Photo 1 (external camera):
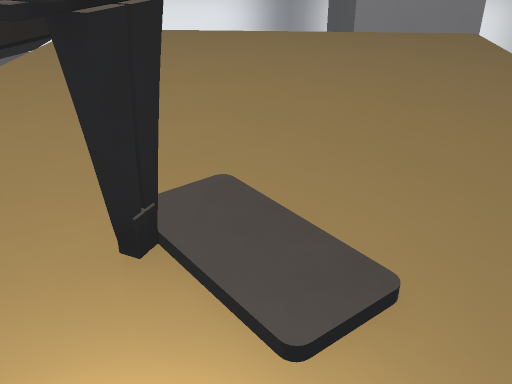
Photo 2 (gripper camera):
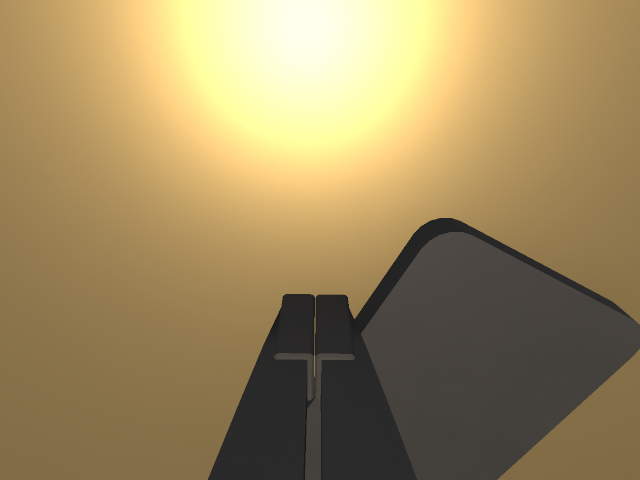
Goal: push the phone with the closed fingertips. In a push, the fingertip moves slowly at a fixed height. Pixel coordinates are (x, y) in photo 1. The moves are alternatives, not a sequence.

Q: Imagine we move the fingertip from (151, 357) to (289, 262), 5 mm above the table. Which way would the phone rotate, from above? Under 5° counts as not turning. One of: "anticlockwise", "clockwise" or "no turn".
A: anticlockwise

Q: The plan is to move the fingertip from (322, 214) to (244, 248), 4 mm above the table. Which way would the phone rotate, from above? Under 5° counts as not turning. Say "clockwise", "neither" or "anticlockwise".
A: neither

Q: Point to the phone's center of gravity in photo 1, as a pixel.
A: (250, 244)

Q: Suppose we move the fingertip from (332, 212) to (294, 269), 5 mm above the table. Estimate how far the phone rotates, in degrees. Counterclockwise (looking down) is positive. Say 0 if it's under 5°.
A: -29

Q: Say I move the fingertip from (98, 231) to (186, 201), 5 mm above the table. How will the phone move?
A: It slides, and turns clockwise by about 25° (seen from above).

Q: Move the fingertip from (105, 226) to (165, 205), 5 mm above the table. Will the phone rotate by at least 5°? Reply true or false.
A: true

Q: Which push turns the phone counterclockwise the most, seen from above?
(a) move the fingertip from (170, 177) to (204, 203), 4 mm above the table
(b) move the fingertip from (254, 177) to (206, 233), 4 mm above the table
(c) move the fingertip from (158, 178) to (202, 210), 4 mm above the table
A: (b)

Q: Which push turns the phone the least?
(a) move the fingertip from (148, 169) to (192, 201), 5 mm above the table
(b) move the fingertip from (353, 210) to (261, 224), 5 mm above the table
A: (a)
